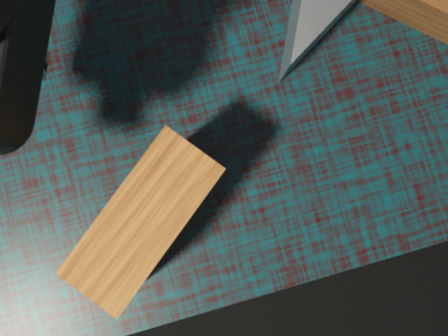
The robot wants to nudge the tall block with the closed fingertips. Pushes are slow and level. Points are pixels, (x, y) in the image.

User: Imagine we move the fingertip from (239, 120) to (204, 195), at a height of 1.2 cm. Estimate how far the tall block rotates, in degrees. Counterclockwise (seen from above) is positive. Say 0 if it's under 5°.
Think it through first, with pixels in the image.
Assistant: In the image, it goes mostly down.
The center of mass is at (151, 217). Projected to the push's height, it's at (156, 215).
The push's line passes right of the center of mass.
Pushing down, right of the center of mass, turns it clockwise.
Answer: -12
